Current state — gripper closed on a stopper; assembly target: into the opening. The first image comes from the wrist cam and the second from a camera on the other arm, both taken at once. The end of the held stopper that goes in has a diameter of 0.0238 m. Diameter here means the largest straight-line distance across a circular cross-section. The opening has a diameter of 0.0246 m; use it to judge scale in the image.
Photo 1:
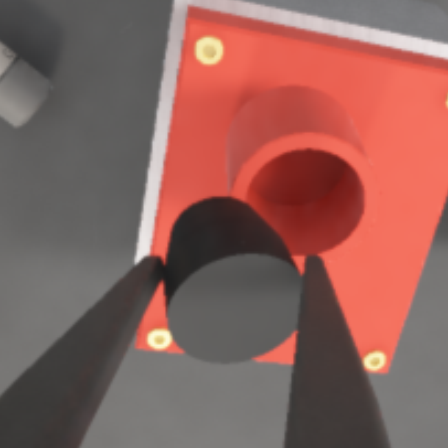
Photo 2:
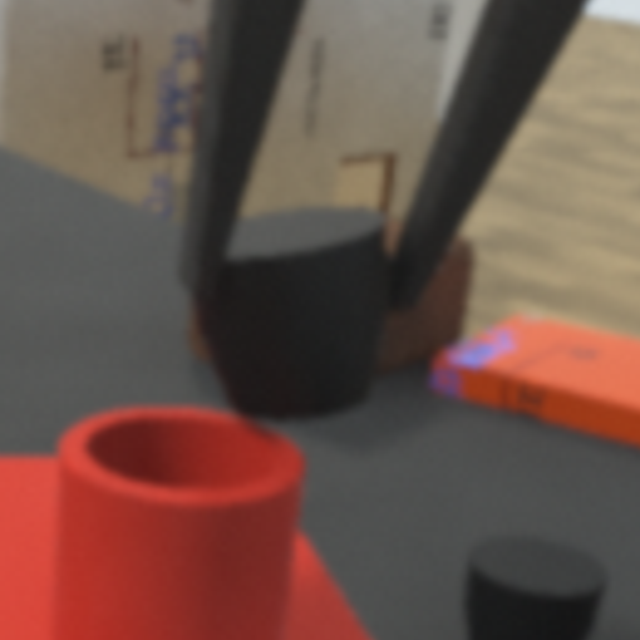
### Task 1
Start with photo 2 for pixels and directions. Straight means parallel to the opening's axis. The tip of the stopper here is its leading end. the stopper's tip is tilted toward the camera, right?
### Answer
yes

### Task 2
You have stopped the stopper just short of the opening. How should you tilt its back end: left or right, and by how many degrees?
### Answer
Right, 11.5°

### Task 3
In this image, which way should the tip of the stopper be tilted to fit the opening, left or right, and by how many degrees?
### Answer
Left, 11.5 degrees

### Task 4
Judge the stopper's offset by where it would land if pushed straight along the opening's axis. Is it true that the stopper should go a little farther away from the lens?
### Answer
No

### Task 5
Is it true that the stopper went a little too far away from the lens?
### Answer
Yes

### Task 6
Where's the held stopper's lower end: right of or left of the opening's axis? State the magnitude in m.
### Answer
right, 0.0143 m
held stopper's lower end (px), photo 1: (216, 234)
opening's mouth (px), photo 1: (305, 204)
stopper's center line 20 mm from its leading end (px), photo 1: (236, 300)
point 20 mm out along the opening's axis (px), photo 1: (318, 255)
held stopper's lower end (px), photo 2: (300, 398)
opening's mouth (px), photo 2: (180, 450)
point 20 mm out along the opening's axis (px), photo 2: (193, 304)
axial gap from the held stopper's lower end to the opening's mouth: 0.0042 m
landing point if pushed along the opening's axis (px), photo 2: (296, 427)
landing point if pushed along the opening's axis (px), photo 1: (215, 224)

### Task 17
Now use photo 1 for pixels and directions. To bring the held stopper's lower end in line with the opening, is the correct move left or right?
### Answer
right

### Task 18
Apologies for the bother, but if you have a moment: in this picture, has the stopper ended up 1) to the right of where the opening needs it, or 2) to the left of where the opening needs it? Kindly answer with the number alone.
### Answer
2

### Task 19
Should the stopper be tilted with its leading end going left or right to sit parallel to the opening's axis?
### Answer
right

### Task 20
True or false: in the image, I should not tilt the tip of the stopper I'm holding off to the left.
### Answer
True

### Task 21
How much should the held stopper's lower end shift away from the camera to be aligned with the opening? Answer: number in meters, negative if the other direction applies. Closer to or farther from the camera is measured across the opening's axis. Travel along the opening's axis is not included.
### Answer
-0.0018

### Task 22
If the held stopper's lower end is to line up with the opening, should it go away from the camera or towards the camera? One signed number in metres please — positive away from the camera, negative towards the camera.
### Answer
-0.0018
